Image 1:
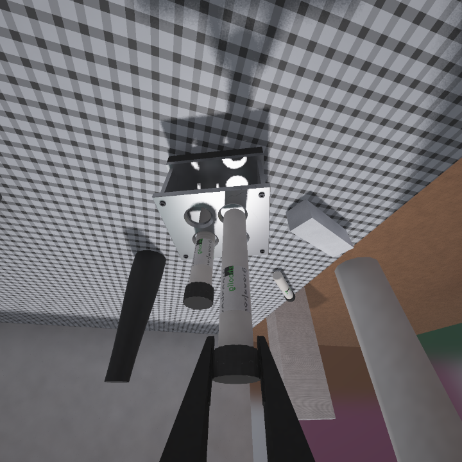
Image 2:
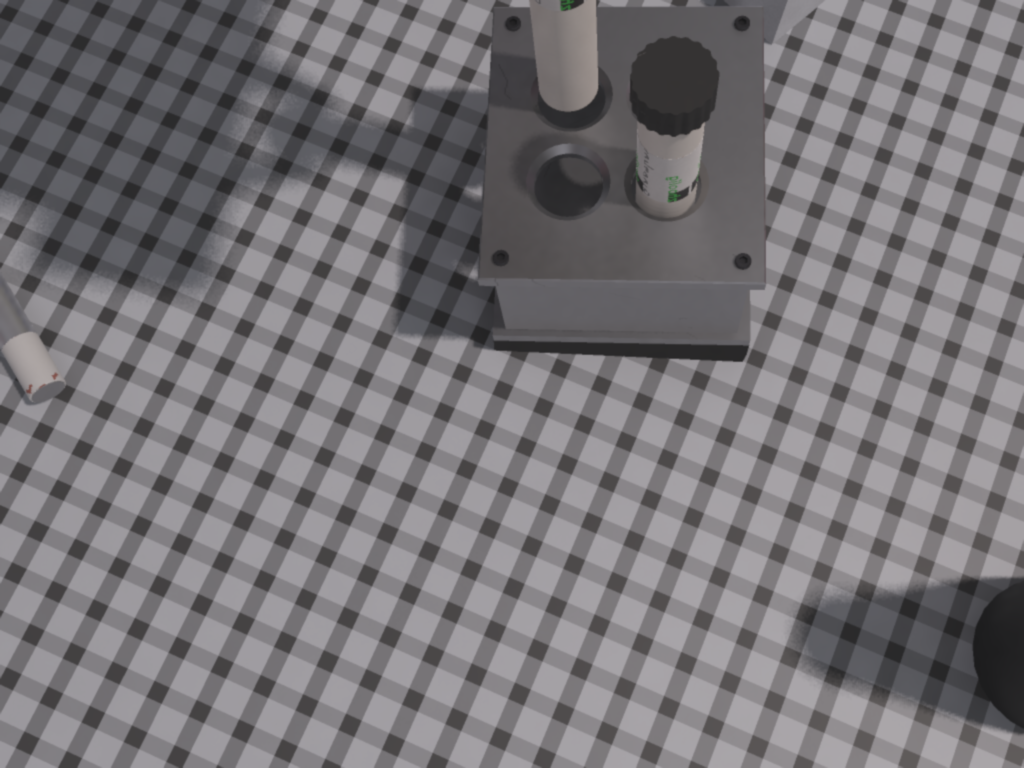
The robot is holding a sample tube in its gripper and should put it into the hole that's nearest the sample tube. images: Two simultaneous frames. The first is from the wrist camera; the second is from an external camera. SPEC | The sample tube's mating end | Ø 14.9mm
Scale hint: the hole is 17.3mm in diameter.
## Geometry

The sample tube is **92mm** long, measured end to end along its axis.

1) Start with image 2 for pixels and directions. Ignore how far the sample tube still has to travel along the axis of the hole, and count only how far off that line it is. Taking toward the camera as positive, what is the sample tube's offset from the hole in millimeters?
-1.3 mm
